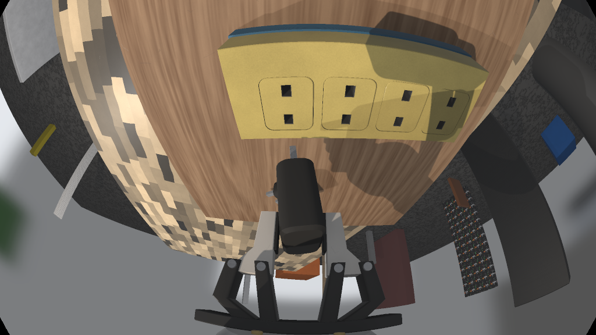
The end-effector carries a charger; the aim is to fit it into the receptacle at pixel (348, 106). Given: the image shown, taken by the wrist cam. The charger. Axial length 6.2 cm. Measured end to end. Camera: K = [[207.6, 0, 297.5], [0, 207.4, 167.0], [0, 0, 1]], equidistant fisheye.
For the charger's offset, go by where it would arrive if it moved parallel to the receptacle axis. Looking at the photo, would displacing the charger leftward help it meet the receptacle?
No
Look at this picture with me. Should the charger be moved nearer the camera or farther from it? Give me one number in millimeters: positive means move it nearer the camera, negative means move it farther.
+32 mm
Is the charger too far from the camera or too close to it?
Too far from the camera, by 32 mm.
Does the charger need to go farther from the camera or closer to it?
Closer to the camera, by 32 mm.
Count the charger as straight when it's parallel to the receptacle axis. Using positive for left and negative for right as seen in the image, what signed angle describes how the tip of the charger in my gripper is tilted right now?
7°
